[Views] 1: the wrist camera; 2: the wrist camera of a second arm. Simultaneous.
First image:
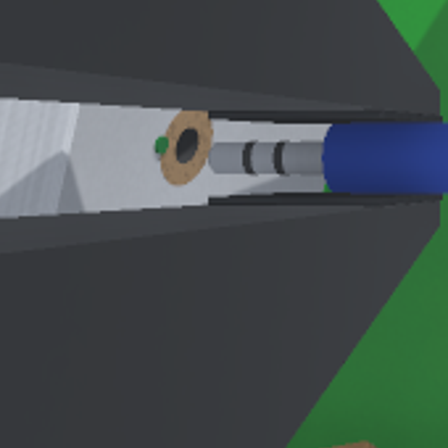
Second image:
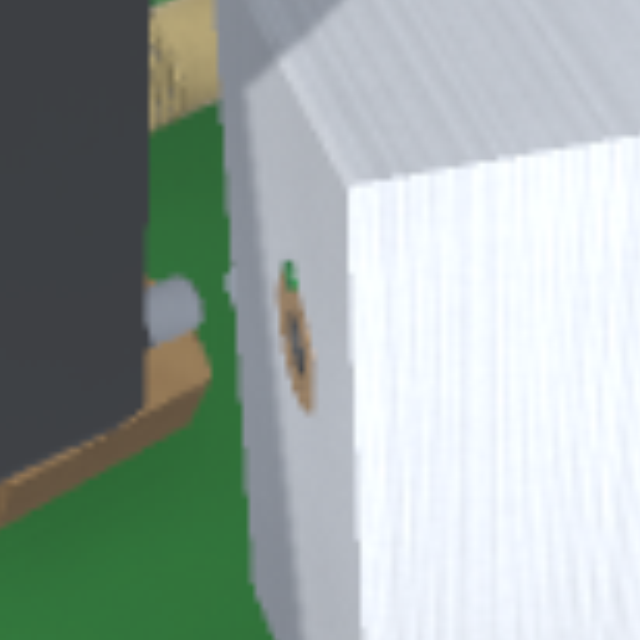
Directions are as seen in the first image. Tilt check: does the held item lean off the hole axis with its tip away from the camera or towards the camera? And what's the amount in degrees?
towards, 4 degrees

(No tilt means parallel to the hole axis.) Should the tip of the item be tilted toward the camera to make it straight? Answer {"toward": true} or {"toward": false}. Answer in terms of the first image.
{"toward": false}

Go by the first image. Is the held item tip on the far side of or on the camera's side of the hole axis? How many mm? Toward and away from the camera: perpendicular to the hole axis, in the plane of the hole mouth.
camera's side, 4.7 mm

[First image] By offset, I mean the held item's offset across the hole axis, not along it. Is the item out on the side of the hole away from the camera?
No
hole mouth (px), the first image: (187, 145)
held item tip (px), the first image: (213, 158)
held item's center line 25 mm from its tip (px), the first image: (435, 158)
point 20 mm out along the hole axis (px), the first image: (341, 190)
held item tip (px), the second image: (194, 298)
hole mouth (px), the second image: (296, 342)
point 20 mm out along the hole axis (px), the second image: (1, 396)
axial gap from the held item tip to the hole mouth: 6.7 mm
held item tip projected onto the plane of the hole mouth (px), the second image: (294, 280)
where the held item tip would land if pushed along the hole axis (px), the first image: (161, 143)
